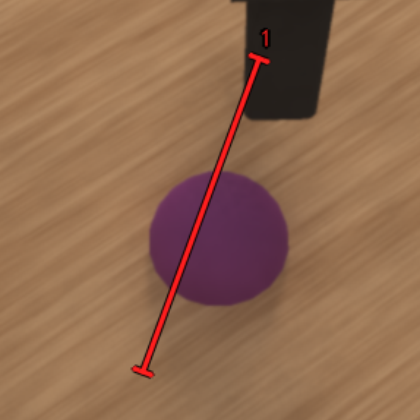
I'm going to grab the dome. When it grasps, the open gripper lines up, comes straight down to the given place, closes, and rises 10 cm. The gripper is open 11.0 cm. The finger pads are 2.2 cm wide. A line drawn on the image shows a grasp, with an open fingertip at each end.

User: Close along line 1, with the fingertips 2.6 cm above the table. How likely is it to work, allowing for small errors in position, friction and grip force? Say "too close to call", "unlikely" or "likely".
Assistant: unlikely
